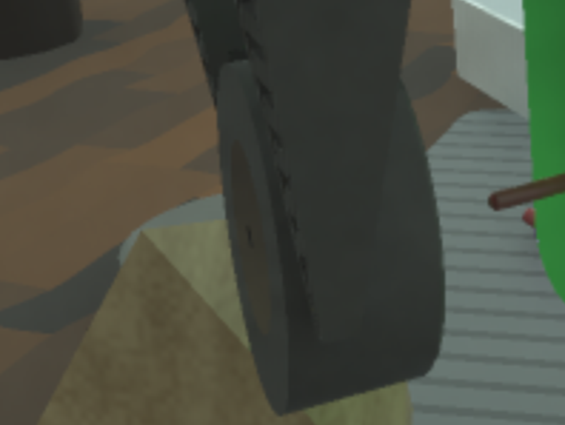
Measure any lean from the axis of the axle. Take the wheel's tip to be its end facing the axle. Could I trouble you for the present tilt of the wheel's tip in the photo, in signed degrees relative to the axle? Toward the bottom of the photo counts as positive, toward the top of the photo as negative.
+2.5°

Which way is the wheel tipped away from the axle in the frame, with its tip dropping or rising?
dropping

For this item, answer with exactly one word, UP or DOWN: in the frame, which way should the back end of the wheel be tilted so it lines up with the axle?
DOWN

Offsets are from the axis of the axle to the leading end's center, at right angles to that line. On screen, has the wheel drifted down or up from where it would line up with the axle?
Up

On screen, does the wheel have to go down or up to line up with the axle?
Down

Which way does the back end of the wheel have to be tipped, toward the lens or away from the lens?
Toward the lens

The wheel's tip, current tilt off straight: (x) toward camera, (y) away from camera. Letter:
x
